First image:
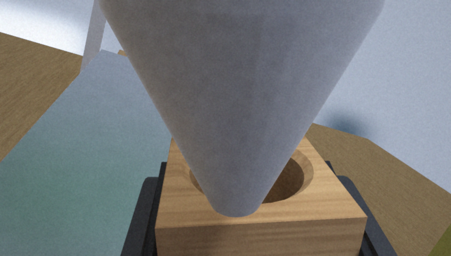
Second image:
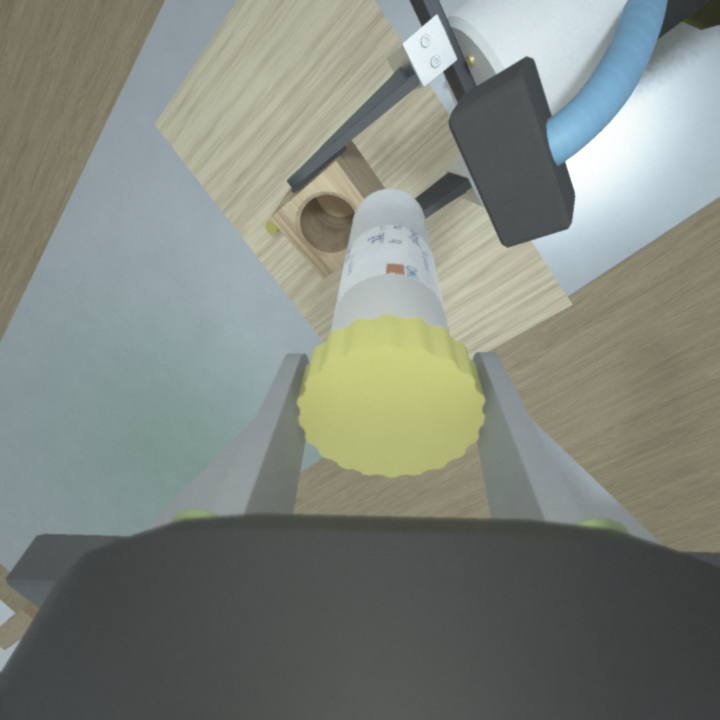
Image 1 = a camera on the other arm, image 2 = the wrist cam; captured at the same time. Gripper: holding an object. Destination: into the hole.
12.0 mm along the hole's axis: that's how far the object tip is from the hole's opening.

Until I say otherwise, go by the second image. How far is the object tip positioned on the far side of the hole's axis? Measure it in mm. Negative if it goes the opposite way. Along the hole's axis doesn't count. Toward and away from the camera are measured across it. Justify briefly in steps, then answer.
The second image: tip at (388, 206), hole at (328, 226)
The first image: tip at (235, 200), hole at (246, 163)
Let g be the gap along the axis, d the offset away from the second image's camera, and s the offset to the right in the second image
s ≈ 25.4 mm
In the second image it looks -17.0 mm out along the axis: 0.36 g + 0.92 d - 0.16 s = -17.0
In the first image it looks -5.2 mm out along the axis: 0.87 g + 0.31 d - 0.39 s = -5.2
Solving: g = 12.1 mm, d = -18.8 mm
Final answer: -18.8
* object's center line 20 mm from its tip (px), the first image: (238, 55)
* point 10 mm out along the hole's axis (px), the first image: (247, 126)
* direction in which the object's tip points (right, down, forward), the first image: [0.00, 0.92, 0.39]
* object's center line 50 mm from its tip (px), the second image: (388, 252)
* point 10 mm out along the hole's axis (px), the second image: (326, 234)
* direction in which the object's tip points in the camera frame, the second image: [0.05, -0.62, 0.78]
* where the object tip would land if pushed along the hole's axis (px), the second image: (388, 198)
